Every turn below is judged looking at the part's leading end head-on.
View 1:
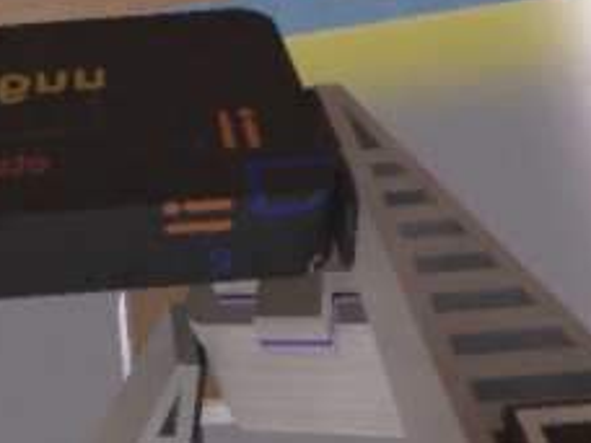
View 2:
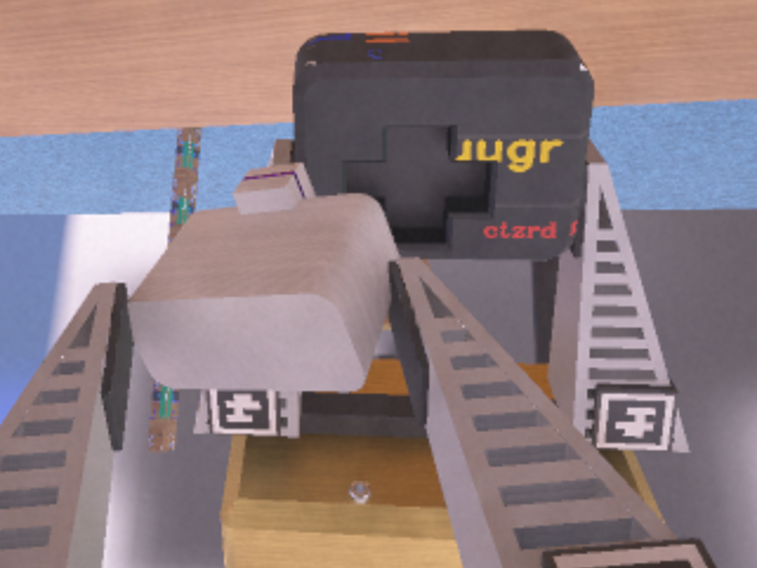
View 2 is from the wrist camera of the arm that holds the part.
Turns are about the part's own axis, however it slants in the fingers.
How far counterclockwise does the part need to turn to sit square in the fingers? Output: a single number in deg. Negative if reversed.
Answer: +19
